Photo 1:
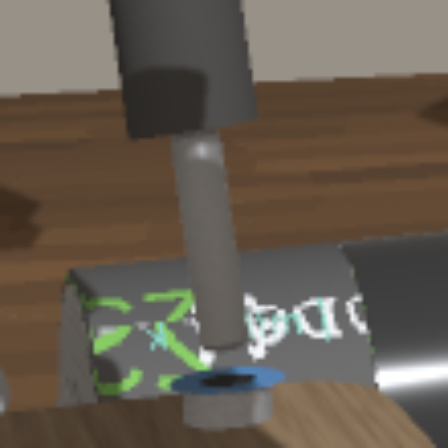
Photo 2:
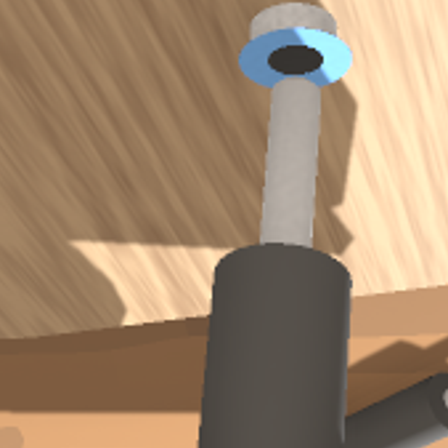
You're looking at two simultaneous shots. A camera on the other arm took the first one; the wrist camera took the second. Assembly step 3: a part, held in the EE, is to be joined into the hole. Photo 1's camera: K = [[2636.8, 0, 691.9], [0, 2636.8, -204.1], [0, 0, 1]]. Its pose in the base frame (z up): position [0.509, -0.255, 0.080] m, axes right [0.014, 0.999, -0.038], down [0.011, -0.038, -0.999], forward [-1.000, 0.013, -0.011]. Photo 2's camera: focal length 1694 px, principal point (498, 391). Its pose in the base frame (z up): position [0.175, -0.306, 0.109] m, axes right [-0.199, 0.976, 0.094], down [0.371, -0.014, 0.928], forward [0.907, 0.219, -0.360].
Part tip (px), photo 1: (225, 349)
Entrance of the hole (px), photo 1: (226, 380)
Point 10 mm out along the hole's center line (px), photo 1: (222, 257)
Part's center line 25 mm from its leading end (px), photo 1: (181, 43)
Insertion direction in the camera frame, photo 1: [0.04, 1.00, 0.01]
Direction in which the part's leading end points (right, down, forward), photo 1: [0.15, 0.99, -0.06]
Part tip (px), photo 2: (297, 87)
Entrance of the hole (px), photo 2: (295, 59)
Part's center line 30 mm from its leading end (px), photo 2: (272, 420)
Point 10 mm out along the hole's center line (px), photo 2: (301, 167)
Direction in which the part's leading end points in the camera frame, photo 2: [0.01, -0.90, 0.45]
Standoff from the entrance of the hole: 2.6 mm
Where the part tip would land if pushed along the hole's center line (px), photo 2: (295, 59)
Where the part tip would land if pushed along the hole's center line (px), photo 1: (226, 380)

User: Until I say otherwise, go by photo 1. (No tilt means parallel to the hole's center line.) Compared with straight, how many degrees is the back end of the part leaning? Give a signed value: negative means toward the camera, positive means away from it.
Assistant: +5°

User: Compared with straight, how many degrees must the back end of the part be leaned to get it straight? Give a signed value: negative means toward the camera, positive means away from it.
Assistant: -5°

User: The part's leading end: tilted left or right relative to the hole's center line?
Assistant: Right

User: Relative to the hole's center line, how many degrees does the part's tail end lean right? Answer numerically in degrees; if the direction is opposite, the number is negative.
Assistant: -6

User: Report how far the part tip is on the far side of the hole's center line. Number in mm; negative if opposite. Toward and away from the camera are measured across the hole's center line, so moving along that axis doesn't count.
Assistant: 0.0
